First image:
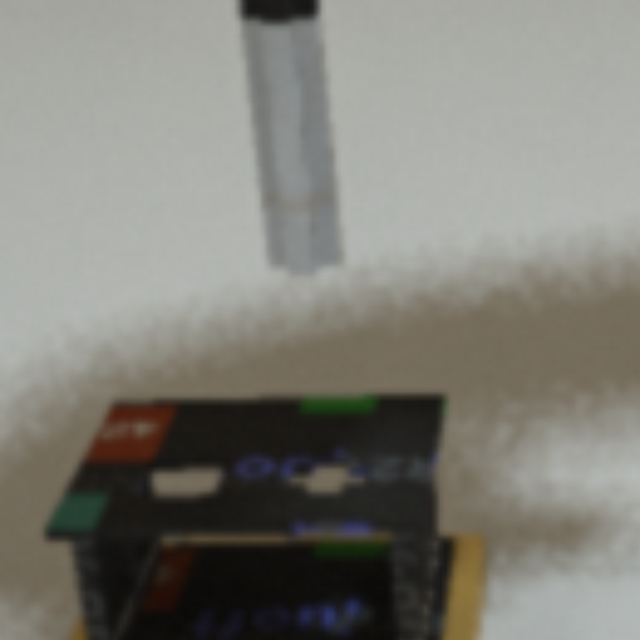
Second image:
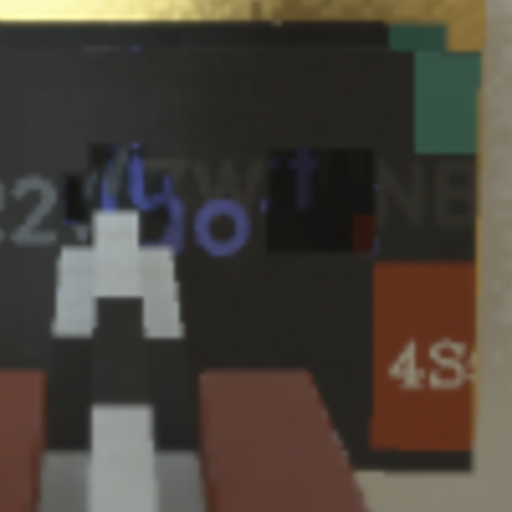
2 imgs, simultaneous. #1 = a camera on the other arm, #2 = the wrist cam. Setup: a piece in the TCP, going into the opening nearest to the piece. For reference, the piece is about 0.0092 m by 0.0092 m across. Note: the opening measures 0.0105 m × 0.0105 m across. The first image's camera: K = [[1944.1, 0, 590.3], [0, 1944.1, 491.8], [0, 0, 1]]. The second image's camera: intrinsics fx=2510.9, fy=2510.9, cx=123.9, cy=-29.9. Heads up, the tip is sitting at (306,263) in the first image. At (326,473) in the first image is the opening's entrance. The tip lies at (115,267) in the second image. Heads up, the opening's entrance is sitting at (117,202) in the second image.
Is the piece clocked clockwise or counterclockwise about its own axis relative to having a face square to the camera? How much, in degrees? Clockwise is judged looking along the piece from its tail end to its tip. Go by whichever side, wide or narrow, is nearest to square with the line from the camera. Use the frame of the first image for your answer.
Unclear from this view: somewhere between 28.0° clockwise and 4.0° counterclockwise. I'd look again from closer, or from another side.
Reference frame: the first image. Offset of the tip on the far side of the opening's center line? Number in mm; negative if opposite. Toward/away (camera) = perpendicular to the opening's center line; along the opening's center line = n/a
0.0
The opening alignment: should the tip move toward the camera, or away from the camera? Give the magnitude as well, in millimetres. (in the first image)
0.0 mm
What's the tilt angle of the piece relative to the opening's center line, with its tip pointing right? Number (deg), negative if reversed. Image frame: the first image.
0.5
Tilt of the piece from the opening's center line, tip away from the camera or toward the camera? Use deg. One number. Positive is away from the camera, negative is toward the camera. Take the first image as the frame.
-0.1
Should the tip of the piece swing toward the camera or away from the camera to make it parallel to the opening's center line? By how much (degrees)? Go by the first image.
0.1° away
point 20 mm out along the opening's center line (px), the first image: (313,335)
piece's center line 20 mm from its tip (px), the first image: (290,109)
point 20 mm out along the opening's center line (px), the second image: (116,244)
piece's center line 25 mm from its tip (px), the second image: (117,338)
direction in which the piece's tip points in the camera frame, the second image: [-0.01, -0.09, 1.00]
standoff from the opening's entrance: 29.9 mm
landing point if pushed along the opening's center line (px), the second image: (117,201)
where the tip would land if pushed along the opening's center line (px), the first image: (326,473)
